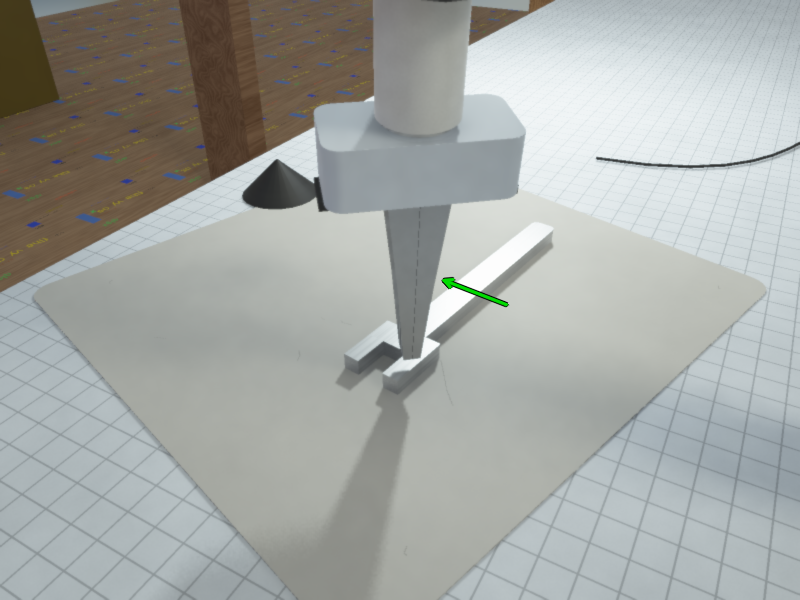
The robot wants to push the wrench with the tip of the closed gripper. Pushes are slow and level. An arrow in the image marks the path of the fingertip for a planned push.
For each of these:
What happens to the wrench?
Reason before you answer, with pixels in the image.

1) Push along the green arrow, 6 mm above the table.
Center of mass: (462, 297)
Path: (506, 304) to (444, 280)
Looking along the push, its line passes 11 mm right of the center of mass.
Pushing on the right turns it counterclockwise.
Answer: It slides, and turns counterclockwise by about 20° (seen from above).
